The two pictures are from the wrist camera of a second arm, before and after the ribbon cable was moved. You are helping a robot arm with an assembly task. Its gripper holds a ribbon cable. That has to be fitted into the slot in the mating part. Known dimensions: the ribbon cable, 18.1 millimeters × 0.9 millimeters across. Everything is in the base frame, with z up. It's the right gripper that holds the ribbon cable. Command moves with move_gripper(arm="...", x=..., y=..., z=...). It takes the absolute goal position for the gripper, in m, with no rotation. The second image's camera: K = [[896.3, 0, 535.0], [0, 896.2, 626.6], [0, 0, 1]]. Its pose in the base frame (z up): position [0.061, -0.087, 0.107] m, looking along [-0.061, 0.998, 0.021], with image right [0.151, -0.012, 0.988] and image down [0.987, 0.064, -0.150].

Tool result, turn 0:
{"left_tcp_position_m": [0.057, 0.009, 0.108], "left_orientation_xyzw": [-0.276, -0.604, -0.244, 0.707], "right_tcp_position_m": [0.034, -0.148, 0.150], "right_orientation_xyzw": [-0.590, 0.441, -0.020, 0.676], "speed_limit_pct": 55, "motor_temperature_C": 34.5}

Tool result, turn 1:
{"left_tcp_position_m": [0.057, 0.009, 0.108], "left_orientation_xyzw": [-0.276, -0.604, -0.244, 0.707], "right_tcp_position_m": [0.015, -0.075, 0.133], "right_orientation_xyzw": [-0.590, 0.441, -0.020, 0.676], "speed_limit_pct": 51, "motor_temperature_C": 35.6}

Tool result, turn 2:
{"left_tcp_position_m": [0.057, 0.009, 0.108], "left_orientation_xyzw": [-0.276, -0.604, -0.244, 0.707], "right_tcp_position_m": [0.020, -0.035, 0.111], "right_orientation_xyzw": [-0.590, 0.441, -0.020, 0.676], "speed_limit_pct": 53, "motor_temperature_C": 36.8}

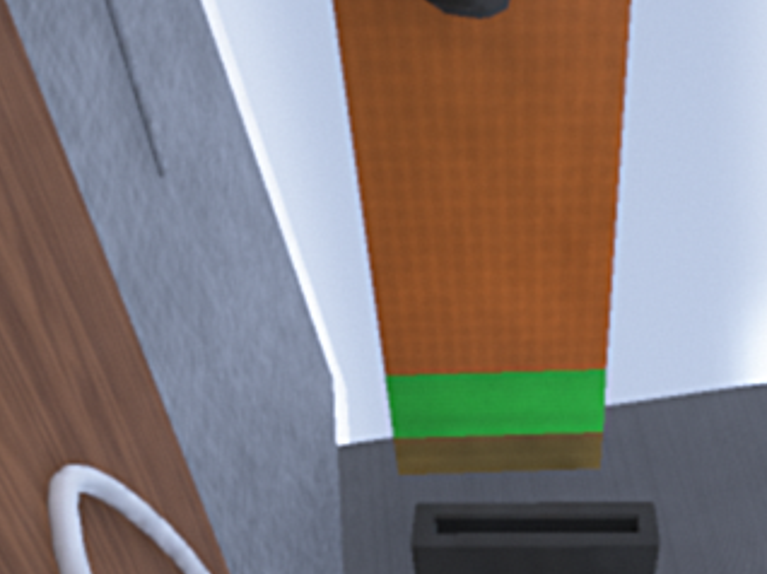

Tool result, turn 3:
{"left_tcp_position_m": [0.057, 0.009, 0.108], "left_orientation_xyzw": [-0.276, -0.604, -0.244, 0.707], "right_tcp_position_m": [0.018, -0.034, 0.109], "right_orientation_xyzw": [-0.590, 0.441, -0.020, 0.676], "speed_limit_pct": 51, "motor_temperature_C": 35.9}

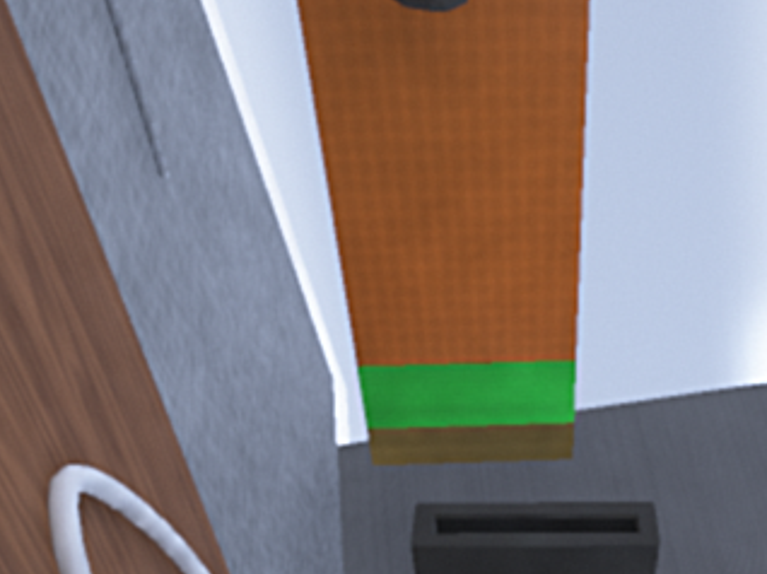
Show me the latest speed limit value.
51%
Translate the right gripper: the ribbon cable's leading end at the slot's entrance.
move_gripper(arm="right", x=0.024, y=-0.029, z=0.114)
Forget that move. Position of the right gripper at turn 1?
[0.015, -0.075, 0.133]
